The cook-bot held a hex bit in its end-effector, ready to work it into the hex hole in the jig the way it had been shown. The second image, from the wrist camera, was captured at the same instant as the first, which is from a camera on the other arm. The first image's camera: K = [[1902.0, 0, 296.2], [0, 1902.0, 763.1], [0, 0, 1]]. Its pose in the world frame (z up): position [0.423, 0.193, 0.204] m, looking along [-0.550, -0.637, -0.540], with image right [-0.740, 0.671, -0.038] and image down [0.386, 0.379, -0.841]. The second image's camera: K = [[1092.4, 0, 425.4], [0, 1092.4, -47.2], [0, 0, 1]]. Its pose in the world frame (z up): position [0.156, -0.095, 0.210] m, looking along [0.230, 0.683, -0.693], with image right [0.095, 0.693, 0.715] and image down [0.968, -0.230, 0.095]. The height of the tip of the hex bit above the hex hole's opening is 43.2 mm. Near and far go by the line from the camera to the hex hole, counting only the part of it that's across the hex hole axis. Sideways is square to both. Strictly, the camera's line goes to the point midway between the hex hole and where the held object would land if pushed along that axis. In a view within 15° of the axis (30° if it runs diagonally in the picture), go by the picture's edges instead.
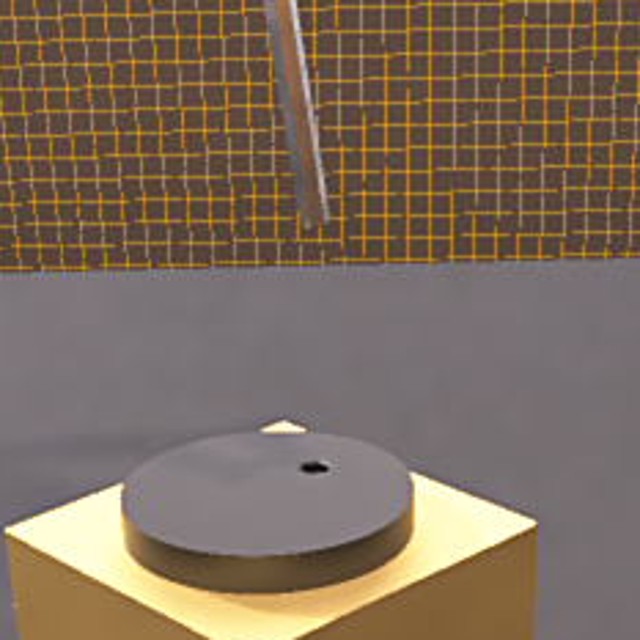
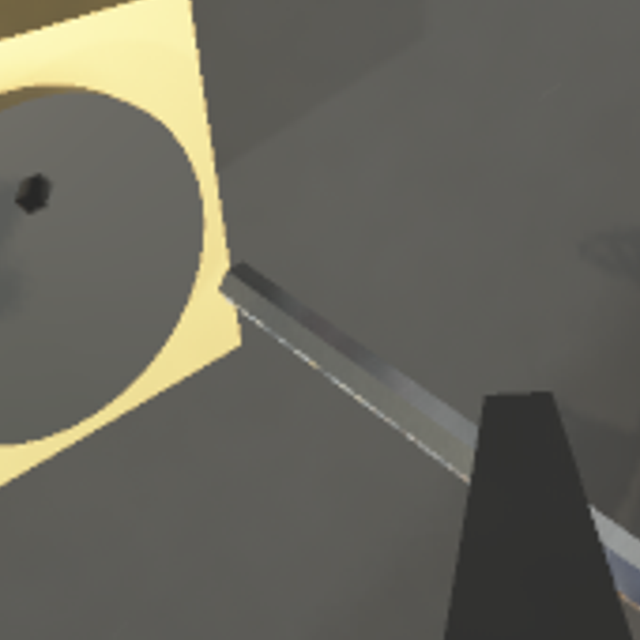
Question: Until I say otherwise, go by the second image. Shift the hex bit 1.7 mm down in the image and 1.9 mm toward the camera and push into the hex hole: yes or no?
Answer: No. Swing the hex bit's back end 6 degrees up in the image and 8 degrees toward the camera, pivoting on its tip. Then make that move, and slide it straight in.

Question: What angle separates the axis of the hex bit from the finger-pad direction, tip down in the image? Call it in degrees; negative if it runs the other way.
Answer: -10
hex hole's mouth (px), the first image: (314, 466)
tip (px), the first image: (315, 223)
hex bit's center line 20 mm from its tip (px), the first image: (296, 102)
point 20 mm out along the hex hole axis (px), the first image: (310, 357)
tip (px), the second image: (233, 280)
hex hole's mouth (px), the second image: (35, 193)
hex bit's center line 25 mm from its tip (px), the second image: (388, 392)
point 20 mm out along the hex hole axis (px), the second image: (108, 232)
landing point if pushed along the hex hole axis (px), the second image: (52, 187)
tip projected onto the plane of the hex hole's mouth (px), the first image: (323, 471)
